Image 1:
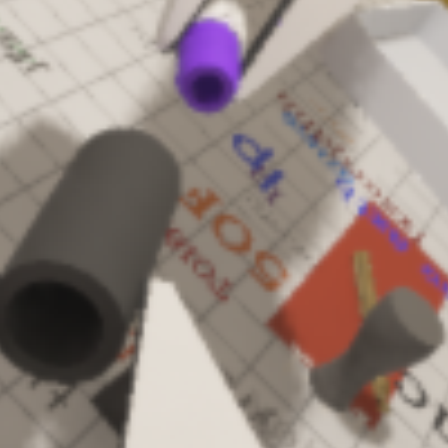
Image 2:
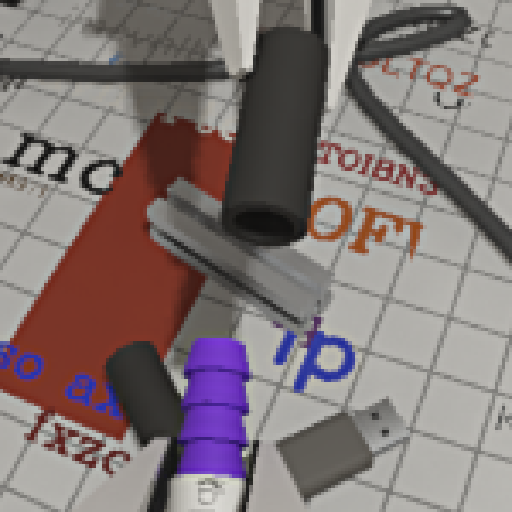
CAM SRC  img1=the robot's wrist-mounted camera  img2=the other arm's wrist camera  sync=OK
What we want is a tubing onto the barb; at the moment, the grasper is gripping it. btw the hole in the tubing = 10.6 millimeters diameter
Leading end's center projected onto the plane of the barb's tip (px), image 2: (256, 365)
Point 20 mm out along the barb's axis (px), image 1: (204, 136)
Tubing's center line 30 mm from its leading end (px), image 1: (74, 284)
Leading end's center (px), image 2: (263, 225)
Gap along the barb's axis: 24.7 mm
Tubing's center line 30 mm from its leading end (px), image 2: (285, 88)

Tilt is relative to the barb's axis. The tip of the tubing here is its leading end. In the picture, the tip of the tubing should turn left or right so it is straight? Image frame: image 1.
left

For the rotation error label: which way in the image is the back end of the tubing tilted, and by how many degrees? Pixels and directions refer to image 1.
Left, 6°
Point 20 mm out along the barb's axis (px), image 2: (226, 224)

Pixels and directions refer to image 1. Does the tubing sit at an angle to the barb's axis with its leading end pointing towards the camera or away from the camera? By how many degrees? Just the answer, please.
Towards, 1°

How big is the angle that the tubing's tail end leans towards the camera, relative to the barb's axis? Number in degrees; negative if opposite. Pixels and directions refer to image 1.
-1
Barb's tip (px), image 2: (218, 345)
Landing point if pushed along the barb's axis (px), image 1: (139, 116)

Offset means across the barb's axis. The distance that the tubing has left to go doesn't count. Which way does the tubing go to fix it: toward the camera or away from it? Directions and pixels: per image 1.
Toward the camera, 5.9 mm.

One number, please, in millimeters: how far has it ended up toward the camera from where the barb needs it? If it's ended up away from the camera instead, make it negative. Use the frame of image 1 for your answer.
-5.9 mm
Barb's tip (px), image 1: (207, 89)
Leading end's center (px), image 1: (126, 179)
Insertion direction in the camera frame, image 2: [-0.01, 0.89, -0.45]

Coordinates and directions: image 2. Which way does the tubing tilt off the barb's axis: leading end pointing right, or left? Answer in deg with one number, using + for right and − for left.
-5

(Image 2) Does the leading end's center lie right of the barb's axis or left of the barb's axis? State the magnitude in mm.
Right, 6.0 mm

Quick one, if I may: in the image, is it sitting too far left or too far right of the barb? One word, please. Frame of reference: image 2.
right
